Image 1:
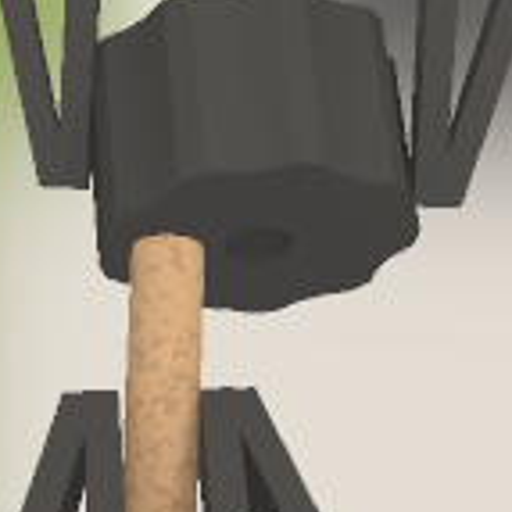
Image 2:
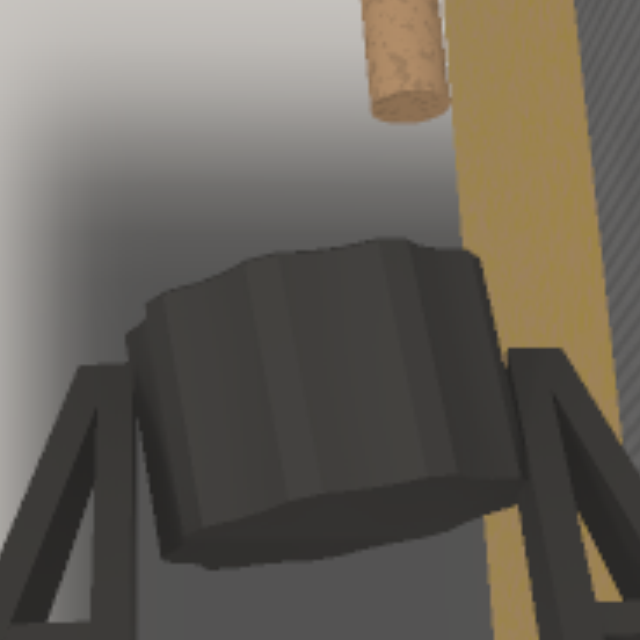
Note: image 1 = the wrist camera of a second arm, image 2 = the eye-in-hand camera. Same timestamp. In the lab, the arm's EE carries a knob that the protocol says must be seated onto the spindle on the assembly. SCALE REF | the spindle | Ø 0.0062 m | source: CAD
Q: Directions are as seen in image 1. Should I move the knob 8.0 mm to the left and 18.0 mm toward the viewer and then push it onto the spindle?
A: No. Tilt the knob's rear end 7° to the right and 3° toward the viewer, pivoting on its leading end. Then make that move, and slide it straight on.
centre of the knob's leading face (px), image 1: (258, 244)
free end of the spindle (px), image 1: (168, 250)
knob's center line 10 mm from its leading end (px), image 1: (247, 153)
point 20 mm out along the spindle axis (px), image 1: (175, 45)
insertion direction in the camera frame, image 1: [-0.05, 0.93, -0.37]
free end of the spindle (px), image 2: (410, 107)
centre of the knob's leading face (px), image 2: (304, 302)
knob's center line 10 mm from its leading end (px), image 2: (326, 416)
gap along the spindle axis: 9.2 mm
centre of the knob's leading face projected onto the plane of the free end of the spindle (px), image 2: (296, 201)
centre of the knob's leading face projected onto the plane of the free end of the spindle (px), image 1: (256, 334)
